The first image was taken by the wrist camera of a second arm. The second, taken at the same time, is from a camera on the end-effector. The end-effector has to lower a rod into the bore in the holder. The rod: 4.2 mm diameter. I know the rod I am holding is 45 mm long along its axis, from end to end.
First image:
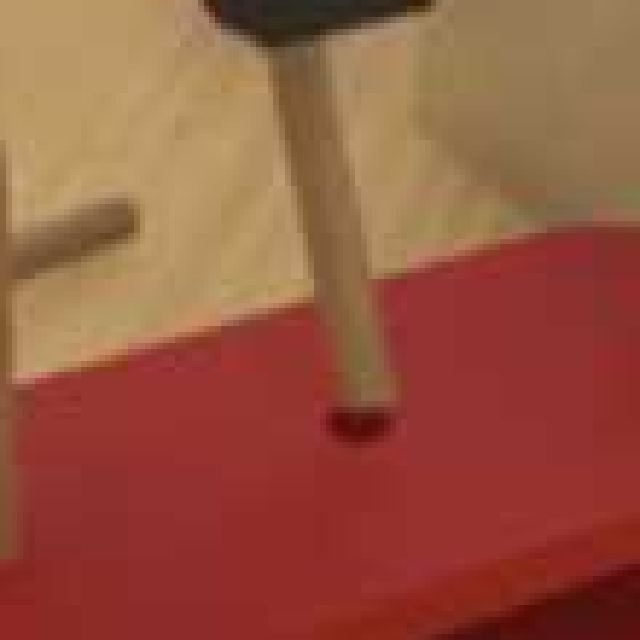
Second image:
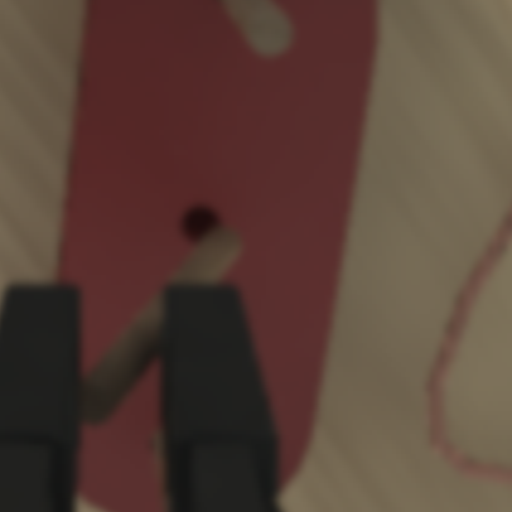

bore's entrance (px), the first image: (358, 423)
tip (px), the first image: (369, 398)
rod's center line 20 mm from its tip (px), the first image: (310, 126)
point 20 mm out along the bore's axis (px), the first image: (370, 185)
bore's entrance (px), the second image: (200, 224)
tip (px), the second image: (223, 243)
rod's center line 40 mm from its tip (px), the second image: (108, 384)
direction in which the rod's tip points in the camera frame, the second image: [0.32, -0.29, 0.90]
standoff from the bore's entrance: 4.0 mm
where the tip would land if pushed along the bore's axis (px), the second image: (220, 232)
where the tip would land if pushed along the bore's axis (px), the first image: (366, 444)

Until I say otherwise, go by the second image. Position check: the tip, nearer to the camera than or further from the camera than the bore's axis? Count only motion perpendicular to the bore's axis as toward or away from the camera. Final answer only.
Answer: further

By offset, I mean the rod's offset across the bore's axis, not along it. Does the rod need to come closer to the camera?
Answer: Yes.

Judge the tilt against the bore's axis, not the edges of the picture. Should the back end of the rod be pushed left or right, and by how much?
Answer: Right, 21°

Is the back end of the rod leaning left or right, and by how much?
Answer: Left, 21°

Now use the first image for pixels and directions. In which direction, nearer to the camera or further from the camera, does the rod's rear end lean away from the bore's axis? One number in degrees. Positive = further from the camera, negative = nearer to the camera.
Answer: 16

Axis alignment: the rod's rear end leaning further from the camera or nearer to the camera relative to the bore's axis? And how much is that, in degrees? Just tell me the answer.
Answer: further, 16 degrees

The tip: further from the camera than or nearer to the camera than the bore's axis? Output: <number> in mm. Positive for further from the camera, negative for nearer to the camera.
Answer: -2.5
